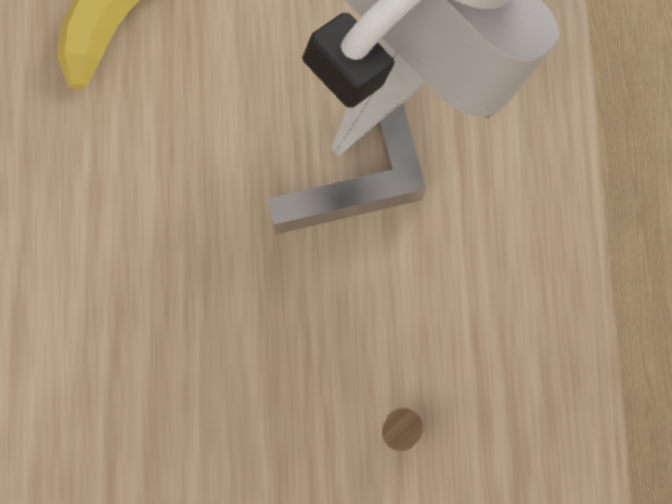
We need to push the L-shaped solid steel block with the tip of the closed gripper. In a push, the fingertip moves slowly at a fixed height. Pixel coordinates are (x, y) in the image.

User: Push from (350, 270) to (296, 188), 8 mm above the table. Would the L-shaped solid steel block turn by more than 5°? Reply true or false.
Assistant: true
